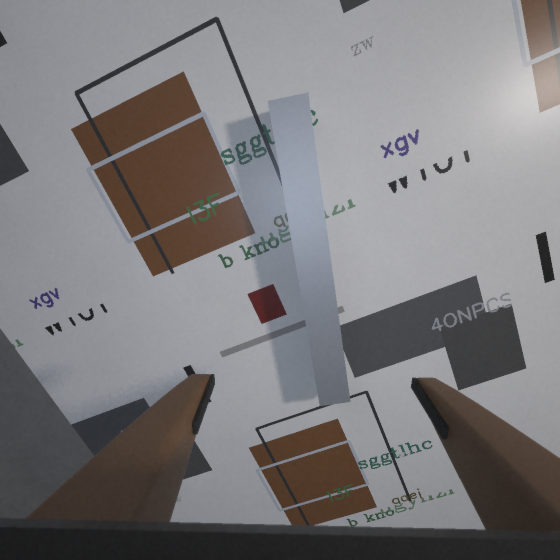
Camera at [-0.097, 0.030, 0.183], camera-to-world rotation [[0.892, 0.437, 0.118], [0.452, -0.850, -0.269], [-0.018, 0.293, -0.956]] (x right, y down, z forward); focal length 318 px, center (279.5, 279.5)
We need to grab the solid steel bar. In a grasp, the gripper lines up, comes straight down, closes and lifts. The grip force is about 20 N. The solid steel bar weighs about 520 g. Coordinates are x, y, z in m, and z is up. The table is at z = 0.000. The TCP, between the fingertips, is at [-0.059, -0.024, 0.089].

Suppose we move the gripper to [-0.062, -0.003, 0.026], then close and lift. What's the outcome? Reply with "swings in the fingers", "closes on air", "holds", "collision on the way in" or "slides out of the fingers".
closes on air

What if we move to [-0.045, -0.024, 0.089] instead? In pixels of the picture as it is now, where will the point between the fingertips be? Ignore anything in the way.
[348, 396]

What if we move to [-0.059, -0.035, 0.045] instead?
[293, 344]

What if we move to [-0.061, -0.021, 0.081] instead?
[309, 358]

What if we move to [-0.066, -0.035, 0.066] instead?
[280, 361]

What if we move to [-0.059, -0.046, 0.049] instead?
[283, 365]

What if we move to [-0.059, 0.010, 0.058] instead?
[346, 271]

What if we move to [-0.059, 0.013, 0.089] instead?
[370, 288]

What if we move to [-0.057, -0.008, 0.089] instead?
[341, 344]
